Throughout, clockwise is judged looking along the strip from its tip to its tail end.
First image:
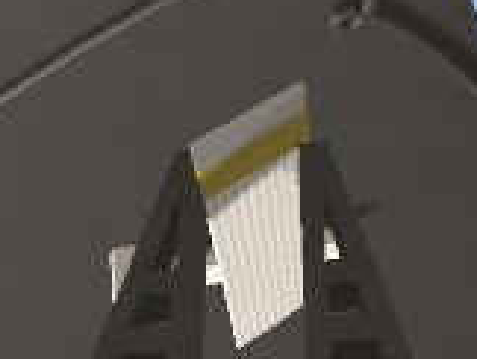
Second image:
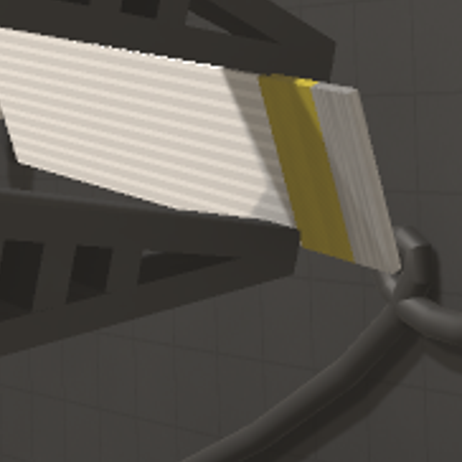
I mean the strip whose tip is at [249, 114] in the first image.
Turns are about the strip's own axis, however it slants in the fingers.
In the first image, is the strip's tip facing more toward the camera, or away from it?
Toward
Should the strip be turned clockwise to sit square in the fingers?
Yes
